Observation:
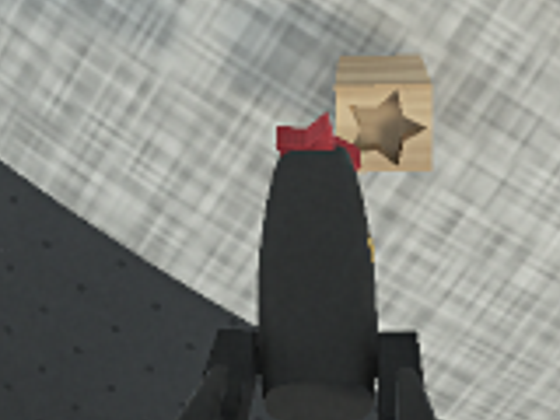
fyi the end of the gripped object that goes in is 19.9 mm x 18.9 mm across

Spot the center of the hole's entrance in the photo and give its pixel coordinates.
(384, 129)
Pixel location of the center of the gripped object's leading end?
(314, 146)
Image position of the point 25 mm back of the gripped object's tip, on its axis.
(315, 205)
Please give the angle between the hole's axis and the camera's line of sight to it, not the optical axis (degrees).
16.0
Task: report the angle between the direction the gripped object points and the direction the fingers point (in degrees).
12.9
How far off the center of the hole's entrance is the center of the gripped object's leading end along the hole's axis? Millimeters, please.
Hard to tell at this size: roughly 0 to 21 mm. A closer look would settle it.
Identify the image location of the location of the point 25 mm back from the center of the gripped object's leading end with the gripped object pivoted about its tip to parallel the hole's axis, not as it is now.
(307, 182)
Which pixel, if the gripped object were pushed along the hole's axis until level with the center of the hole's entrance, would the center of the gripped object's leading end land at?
(318, 128)
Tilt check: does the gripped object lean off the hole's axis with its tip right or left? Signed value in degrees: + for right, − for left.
-3.9
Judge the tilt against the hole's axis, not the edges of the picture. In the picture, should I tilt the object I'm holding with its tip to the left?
No
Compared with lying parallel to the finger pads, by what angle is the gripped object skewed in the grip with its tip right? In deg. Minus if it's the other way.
-3.1
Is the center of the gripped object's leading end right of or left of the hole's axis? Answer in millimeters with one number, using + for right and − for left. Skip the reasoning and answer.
-16.7
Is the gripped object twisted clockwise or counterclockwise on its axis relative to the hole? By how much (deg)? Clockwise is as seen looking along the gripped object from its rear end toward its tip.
0.0°
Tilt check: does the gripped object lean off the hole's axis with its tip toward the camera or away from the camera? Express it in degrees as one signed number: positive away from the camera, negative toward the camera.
-12.3
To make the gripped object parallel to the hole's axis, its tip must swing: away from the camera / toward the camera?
away
